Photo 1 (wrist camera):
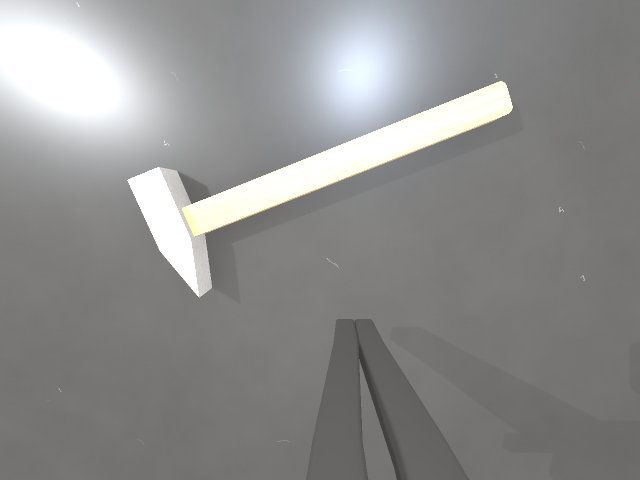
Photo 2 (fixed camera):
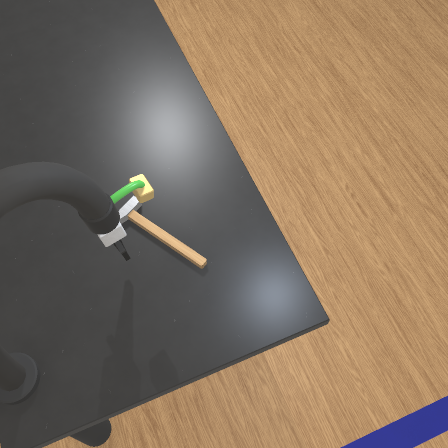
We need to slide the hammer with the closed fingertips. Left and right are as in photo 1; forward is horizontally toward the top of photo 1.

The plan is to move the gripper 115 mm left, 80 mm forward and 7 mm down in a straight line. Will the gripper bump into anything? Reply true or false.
false
